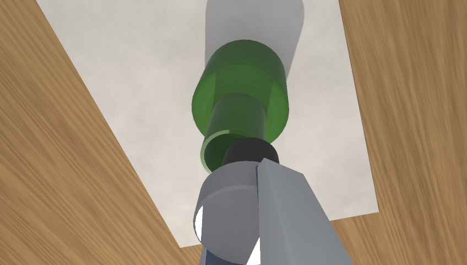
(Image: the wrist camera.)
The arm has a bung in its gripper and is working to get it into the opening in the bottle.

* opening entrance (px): (232, 157)
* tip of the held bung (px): (251, 160)
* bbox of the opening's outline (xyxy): [204, 133, 260, 180]
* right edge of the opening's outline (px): (260, 161)
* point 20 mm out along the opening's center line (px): (228, 181)
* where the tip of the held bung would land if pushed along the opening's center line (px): (252, 149)
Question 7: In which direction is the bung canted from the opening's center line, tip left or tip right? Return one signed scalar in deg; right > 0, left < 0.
0
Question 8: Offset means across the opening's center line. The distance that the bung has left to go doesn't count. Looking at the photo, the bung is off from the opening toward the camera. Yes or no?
Yes
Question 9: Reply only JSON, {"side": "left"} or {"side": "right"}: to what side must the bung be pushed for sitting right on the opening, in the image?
{"side": "left"}
